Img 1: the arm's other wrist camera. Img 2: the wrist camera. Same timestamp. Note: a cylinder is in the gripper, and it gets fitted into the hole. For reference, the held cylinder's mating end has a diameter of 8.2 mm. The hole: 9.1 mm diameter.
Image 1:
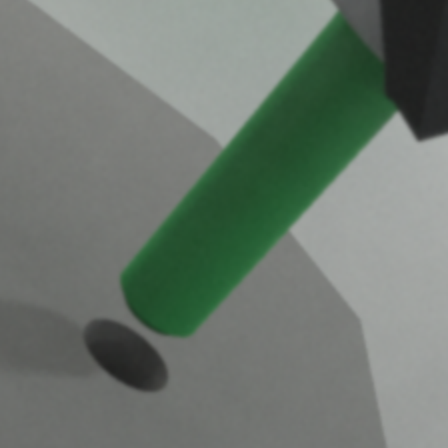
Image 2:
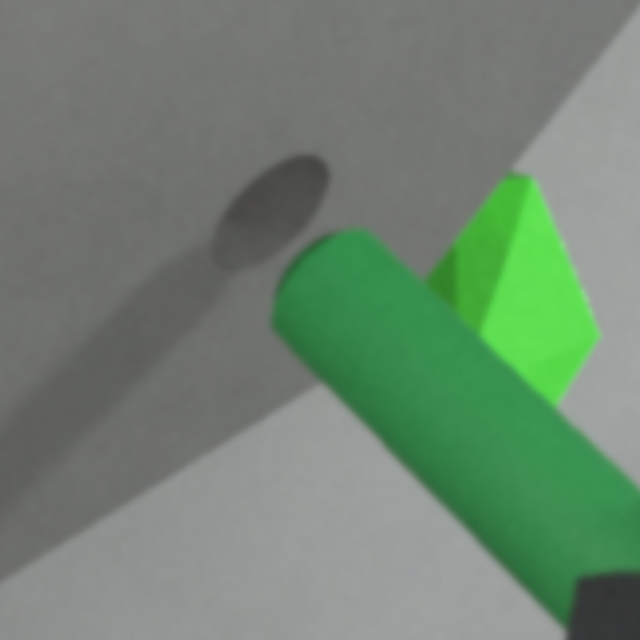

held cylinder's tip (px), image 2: (310, 270)
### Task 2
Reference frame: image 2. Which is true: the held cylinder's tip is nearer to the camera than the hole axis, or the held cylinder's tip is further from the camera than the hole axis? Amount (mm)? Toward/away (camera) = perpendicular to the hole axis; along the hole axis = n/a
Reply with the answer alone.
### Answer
0.5 mm nearer
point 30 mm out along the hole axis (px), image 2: (582, 542)
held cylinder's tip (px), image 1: (150, 312)
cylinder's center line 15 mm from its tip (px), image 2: (470, 427)
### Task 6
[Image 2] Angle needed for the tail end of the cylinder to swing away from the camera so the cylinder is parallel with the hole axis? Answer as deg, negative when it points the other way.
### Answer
-1.4
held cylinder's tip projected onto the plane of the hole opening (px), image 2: (261, 217)
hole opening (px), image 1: (127, 355)
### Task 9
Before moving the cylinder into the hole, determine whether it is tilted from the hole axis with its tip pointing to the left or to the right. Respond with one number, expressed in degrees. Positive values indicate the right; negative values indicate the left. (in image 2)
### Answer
-1.8
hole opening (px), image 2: (271, 213)
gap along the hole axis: 5.3 mm
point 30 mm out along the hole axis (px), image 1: (327, 105)
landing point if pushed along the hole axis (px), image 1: (119, 350)
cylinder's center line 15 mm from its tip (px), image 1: (253, 194)
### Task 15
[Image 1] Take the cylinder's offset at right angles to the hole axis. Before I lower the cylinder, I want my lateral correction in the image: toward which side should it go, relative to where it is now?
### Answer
The right.
